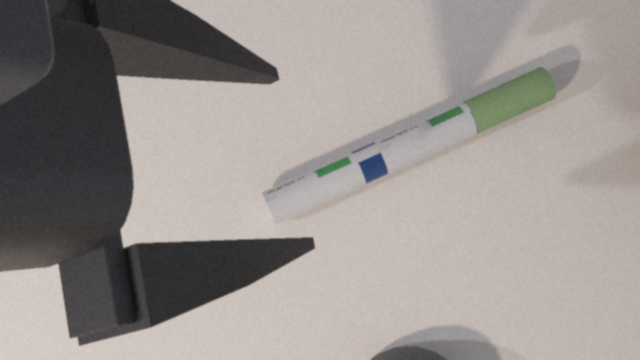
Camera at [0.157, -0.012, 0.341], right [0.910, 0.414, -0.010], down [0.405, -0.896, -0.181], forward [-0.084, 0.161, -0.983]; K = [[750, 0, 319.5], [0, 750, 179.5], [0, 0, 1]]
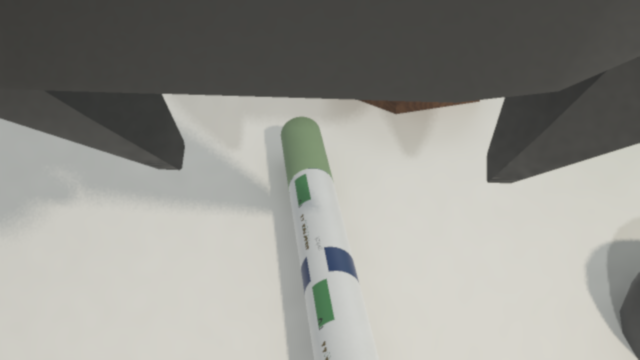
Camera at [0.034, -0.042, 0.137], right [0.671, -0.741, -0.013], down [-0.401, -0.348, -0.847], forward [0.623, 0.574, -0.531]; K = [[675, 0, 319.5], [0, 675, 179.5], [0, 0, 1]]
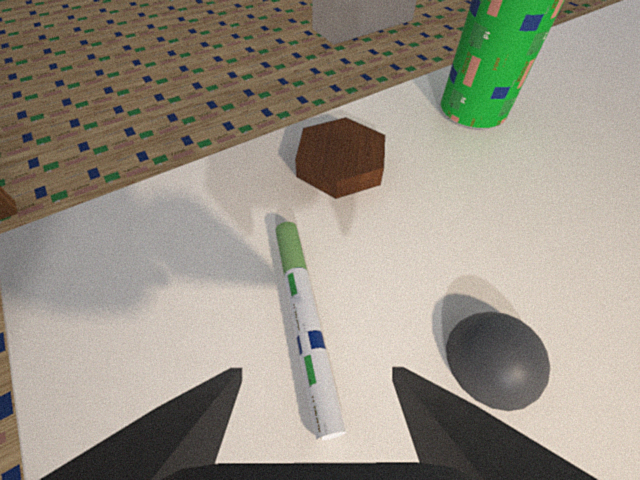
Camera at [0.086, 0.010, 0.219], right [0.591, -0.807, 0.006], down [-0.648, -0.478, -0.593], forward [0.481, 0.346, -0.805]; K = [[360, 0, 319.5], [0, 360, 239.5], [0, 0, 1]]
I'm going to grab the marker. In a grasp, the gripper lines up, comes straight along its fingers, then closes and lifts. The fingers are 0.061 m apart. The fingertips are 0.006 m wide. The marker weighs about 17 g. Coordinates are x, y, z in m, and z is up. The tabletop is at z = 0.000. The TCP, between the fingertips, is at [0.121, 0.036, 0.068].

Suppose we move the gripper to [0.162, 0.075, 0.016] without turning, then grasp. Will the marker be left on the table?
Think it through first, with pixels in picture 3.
Open fingertips: [256, 304] and [355, 304]
Their height above the table: 0.016 m
Way in: clear.
The fingers overlap it by 0.002 m from their tips.
They meet a corner or a slope.
That's too steep for friction to hold.
Answer: Yes.

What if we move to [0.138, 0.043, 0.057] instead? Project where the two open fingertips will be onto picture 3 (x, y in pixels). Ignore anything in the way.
[259, 339] and [391, 339]

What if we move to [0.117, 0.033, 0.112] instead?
[215, 347] and [417, 346]

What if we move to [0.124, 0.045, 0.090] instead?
[218, 335] and [382, 334]

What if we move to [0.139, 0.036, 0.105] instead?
[259, 301] and [433, 300]
